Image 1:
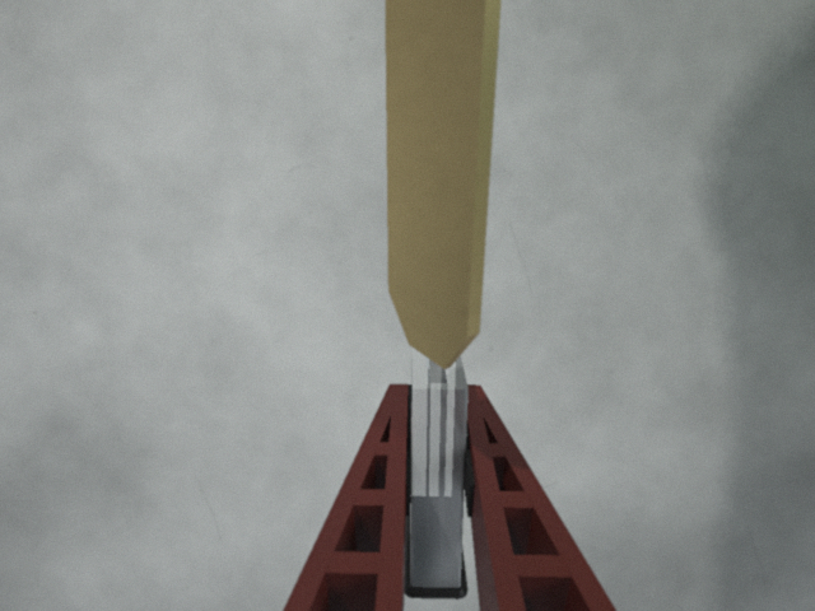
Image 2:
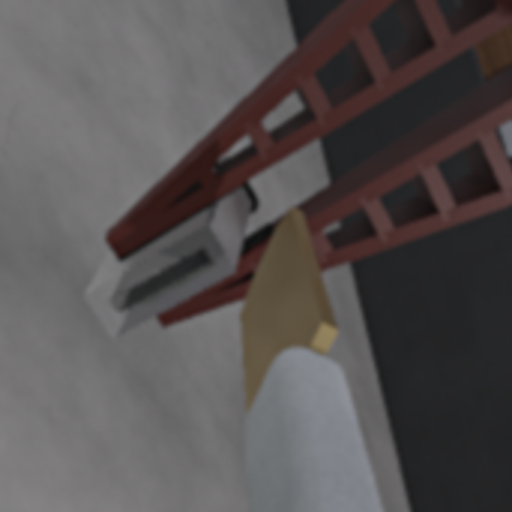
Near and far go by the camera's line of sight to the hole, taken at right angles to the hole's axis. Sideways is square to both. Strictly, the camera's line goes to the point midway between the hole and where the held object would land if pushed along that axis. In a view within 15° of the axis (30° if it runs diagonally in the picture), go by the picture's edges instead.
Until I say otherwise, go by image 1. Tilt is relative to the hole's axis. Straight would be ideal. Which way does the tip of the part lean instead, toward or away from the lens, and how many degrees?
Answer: Away from the lens, 7°

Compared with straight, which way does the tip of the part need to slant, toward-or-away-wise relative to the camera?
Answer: Toward the camera

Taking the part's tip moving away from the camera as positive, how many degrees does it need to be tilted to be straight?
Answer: -7°

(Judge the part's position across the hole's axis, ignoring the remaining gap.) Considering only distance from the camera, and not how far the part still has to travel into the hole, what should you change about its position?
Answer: Move it farther from the camera

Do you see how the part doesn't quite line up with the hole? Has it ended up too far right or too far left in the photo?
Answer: It's ended up too far left.

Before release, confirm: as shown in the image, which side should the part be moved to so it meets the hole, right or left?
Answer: Right

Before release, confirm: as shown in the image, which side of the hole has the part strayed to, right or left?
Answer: Left

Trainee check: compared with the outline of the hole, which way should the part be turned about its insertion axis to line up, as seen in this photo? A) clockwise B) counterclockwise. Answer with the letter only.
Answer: A
